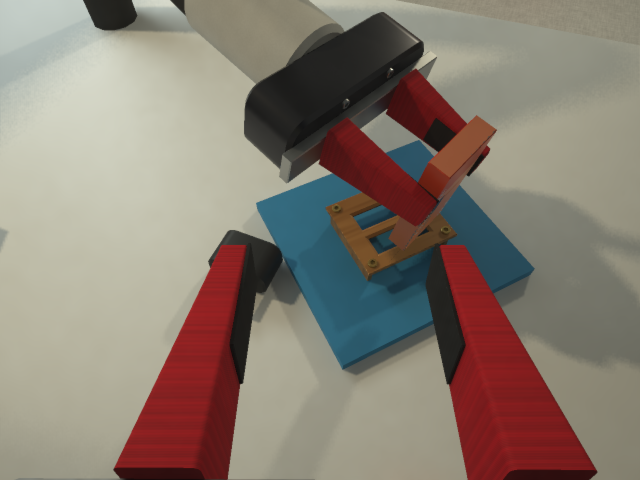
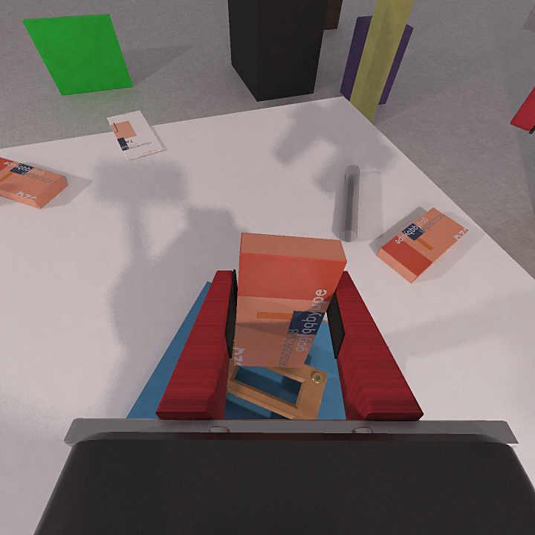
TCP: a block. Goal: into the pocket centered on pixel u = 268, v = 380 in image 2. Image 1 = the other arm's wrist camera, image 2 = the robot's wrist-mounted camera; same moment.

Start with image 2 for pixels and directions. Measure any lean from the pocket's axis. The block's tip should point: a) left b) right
b

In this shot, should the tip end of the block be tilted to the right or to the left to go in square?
It should be tilted to the right.

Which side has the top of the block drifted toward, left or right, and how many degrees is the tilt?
Right, 4°

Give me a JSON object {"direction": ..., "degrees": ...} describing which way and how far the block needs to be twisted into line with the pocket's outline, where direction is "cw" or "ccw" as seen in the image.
{"direction": "cw", "degrees": 21}

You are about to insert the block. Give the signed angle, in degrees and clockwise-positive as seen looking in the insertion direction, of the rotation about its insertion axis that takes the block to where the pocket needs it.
+21°

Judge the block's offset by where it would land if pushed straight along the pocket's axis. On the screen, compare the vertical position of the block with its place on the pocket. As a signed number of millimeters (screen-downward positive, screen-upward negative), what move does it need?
+8.5 mm

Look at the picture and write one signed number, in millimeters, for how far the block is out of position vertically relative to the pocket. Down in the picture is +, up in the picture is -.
-8.5 mm

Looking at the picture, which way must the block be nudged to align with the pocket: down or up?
Down

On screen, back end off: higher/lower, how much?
Higher, 11°
